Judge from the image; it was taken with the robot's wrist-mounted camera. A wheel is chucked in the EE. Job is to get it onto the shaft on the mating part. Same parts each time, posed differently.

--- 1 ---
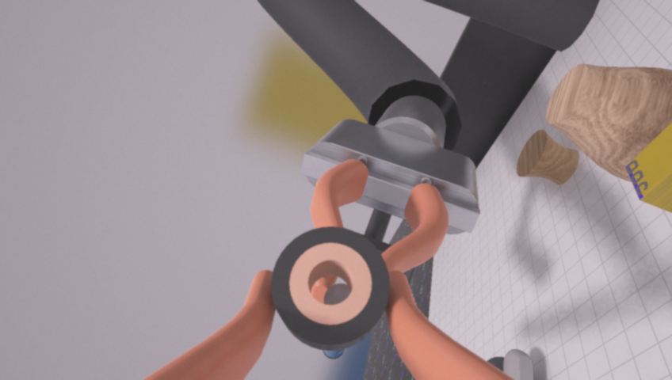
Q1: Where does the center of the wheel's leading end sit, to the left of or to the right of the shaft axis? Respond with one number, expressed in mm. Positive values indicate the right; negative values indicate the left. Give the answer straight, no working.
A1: -3
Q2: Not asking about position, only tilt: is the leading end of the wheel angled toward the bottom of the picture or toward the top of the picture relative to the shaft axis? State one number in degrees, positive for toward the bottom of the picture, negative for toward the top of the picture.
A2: 0
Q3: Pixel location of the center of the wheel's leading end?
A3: x=330, y=295
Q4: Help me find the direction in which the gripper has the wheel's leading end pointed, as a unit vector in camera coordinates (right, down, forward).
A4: [-0.01, 0.44, 0.90]

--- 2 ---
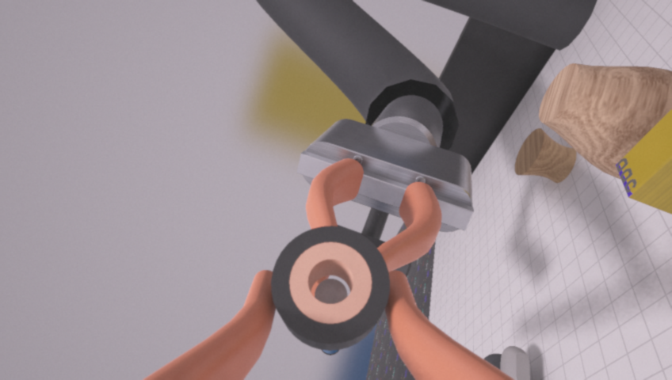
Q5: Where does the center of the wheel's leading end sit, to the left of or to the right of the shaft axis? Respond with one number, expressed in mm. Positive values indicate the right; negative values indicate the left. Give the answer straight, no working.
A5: 0
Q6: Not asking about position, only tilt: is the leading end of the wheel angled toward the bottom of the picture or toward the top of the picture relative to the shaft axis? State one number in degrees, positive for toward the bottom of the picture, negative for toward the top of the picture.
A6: 1
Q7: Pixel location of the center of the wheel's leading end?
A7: x=330, y=295
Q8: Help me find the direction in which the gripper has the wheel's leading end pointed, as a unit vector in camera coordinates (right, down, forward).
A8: [-0.01, 0.45, 0.89]

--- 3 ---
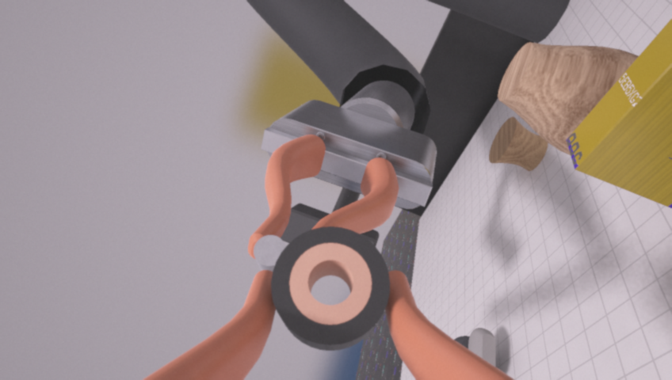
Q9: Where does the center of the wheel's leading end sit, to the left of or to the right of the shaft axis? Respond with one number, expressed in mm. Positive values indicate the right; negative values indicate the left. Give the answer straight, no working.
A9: 18
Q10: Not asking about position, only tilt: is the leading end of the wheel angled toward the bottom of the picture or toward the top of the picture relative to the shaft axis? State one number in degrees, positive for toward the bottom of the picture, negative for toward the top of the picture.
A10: 0
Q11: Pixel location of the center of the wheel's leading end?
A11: x=330, y=295
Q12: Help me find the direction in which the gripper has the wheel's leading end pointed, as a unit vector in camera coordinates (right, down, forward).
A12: [-0.01, 0.44, 0.90]

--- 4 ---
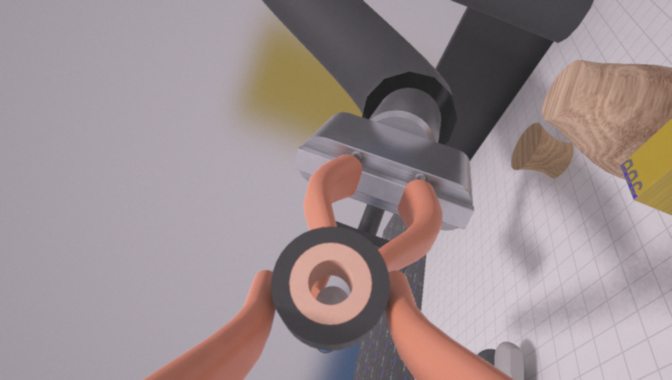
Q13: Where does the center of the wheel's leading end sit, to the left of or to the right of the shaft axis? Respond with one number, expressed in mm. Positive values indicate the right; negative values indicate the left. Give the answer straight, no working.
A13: -1
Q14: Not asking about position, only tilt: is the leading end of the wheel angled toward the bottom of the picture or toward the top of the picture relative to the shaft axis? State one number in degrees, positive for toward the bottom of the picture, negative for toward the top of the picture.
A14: 2
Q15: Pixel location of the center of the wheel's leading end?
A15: x=330, y=295
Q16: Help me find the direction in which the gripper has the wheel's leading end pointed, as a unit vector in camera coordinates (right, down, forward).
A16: [-0.01, 0.44, 0.90]

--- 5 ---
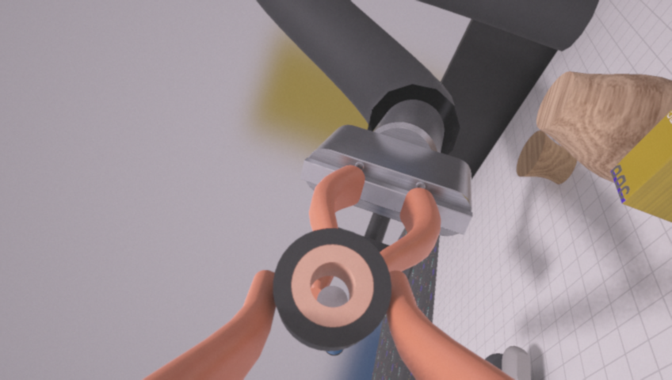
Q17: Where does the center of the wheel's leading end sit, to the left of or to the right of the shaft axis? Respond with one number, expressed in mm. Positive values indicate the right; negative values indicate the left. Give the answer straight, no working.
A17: -1
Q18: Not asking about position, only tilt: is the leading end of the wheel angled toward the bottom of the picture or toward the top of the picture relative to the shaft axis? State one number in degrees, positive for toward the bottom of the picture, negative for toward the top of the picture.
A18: -1
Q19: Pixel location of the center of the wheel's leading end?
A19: x=329, y=295
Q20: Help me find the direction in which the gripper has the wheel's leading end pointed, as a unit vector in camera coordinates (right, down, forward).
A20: [-0.07, 0.41, 0.91]

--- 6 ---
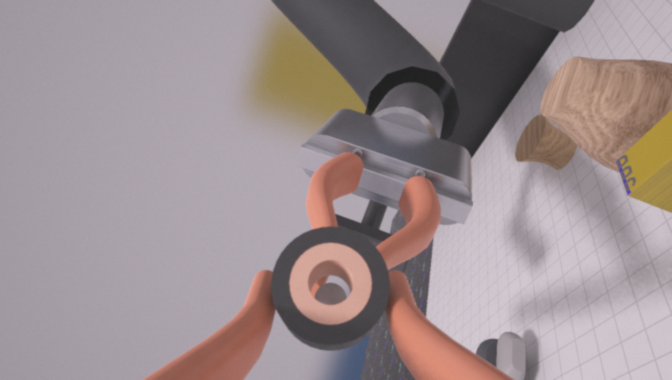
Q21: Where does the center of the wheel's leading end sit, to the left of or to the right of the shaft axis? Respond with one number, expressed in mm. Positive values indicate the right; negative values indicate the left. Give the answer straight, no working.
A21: 0
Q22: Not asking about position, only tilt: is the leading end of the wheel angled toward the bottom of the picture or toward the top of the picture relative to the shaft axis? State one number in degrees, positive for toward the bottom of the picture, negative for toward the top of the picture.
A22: 3
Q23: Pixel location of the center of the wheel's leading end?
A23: x=330, y=295
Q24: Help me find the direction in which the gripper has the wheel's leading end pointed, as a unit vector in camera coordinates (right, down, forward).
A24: [-0.01, 0.44, 0.90]

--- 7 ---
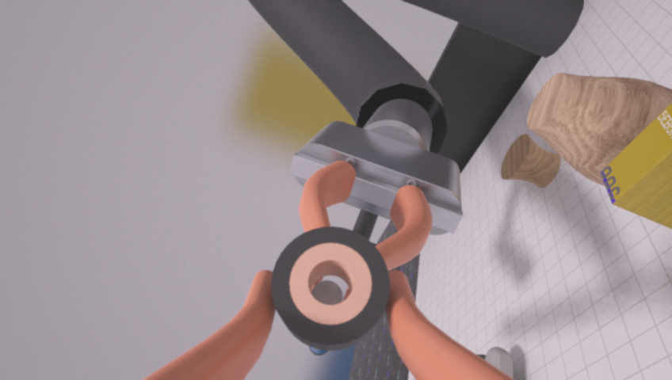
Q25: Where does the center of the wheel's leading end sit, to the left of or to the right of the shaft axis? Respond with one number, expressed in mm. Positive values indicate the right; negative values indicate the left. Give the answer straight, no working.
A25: 1
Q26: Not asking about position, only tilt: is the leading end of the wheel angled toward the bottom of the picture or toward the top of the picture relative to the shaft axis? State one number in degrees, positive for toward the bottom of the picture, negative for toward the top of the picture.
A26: 0
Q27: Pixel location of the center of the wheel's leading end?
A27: x=330, y=295
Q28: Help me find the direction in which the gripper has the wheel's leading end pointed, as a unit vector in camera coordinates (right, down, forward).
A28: [-0.01, 0.44, 0.90]
